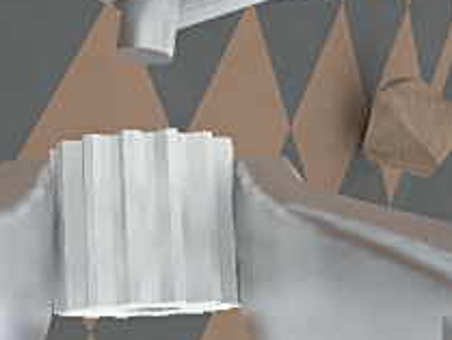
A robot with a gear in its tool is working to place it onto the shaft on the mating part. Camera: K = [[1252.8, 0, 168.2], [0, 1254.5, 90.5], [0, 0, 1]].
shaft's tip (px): (144, 55)
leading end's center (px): (141, 148)
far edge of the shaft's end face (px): (143, 63)
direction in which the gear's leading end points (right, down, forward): [-0.05, -0.97, 0.24]
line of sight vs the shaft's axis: 74.6 deg
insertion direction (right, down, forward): [0.12, -0.96, 0.24]
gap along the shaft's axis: 11.7 mm
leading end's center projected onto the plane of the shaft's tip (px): (153, 53)

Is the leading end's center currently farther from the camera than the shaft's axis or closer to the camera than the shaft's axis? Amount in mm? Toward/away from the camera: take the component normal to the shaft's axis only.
closer, 1.8 mm

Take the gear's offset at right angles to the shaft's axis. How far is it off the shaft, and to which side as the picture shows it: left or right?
1.1 mm to the right

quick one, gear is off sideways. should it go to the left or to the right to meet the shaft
to the left

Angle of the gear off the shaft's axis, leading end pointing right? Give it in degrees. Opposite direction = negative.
-9.4

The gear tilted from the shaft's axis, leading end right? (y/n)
no
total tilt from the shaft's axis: 9.4 deg
